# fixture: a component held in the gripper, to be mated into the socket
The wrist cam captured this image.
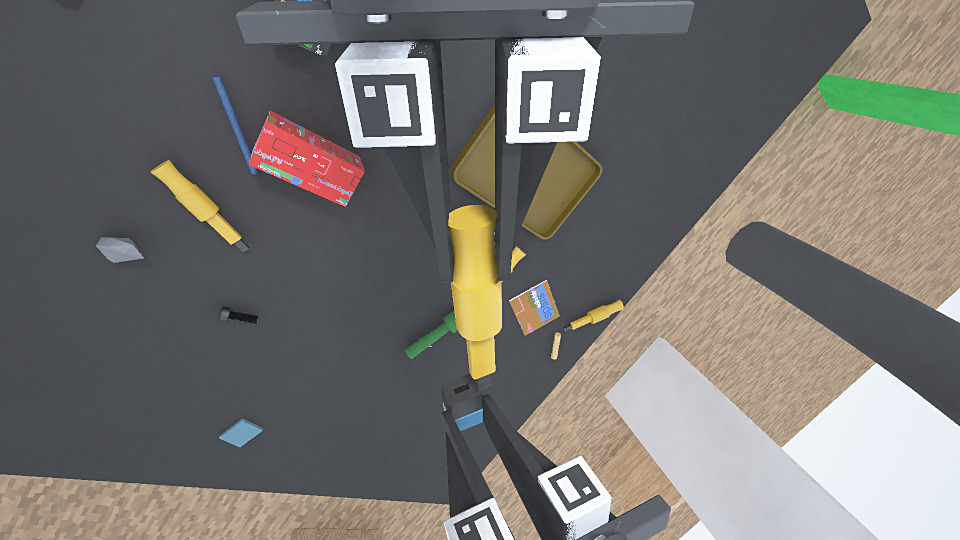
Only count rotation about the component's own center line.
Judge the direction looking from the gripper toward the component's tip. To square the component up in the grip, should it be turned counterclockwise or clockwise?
Clockwise
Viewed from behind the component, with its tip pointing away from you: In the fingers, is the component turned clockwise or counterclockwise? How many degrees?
22° counterclockwise
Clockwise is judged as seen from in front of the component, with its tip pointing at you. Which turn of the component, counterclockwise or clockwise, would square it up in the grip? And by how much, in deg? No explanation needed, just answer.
22° counterclockwise
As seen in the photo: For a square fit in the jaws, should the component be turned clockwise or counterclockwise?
Clockwise
